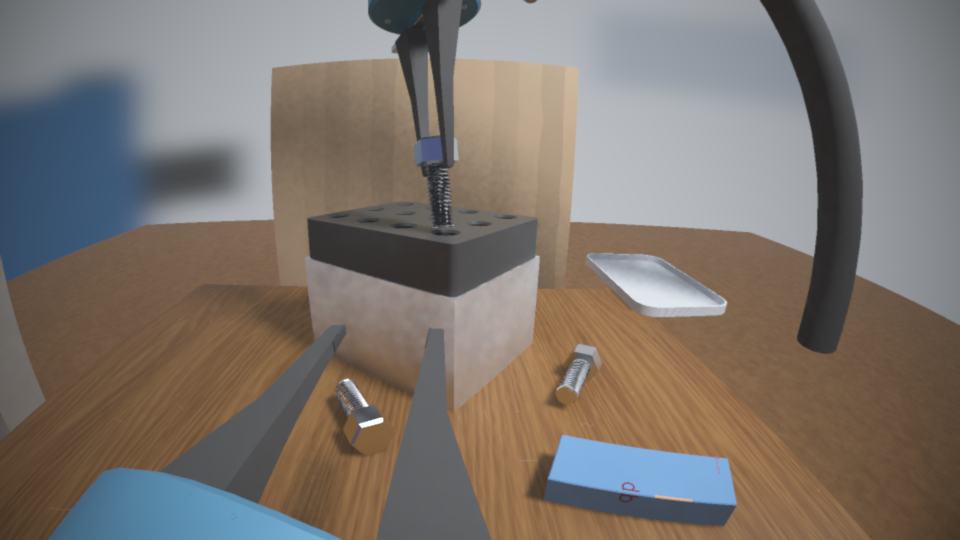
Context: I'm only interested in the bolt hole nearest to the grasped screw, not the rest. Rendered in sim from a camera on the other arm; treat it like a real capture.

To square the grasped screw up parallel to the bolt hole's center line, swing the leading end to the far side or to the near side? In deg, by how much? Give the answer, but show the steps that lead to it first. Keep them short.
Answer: If it were straight, the grasped screw would be seen about 79° from end-on
It's seen about 90° from end-on
Its upper end leans 90 - 79 = 11° to the far side, so its leading end points to the near side
=> Far side, 11°

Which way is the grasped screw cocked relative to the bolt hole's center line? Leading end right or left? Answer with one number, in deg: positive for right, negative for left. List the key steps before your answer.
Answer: Leading end at (442, 227)
50 mm back along its center line: (435, 151)
If it were straight, that would be at (444, 150)
The difference has a component of 8.6 px left
At about 1.56 px/mm, that's 8.6 / 1.56 = 5.5 mm
Its upper end leans asin(5.5 / 50) = 6° that way, so its leading end points right
=> +6

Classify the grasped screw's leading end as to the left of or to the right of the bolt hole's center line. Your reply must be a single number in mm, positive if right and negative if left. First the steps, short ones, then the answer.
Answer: Leading end at (442, 227), bolt hole at (445, 232)
Gap along the axis ≈ 3.4 mm
Pushed straight in, it lands at (442, 232)
Its miss has a component of 2.5 px left
Scale that way ≈ 1.53 px/mm
Offset = 2.5 / 1.53 = 1.6 mm
=> -1.6
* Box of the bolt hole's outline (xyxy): [432, 229, 458, 235]
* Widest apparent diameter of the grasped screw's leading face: 22 px
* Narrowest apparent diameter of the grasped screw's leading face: 0 px
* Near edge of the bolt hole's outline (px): (445, 235)
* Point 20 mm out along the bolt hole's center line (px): (445, 202)
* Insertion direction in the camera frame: [-0.03, 0.95, 0.30]
